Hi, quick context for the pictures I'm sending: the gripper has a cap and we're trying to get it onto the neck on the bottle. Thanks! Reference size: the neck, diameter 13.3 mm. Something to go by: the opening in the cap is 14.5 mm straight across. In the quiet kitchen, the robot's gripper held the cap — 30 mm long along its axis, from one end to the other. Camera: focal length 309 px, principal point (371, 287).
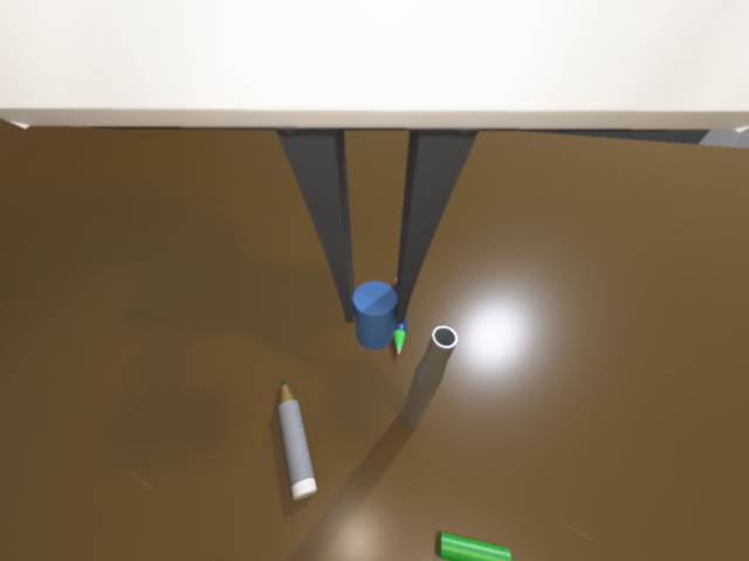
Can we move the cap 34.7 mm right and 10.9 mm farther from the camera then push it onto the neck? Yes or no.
No. Swing the cap's tail end 2° right, pivoting on its leading end. Then make that move, and slide it straight on.
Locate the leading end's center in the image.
(374, 333)
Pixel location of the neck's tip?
(444, 336)
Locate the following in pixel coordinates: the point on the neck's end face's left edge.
(432, 333)
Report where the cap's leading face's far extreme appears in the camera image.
(379, 318)
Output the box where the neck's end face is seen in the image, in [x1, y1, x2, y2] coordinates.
[432, 325, 457, 348]
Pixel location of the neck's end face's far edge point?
(446, 326)
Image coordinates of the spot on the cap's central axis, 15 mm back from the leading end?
(374, 316)
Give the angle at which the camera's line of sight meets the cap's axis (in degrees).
31
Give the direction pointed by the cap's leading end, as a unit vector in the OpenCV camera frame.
[0.00, 0.64, 0.77]
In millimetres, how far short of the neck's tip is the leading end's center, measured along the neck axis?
2.5 mm
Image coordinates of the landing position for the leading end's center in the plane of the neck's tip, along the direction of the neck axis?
(374, 336)
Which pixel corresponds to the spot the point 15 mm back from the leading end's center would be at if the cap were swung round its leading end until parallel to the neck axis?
(375, 316)
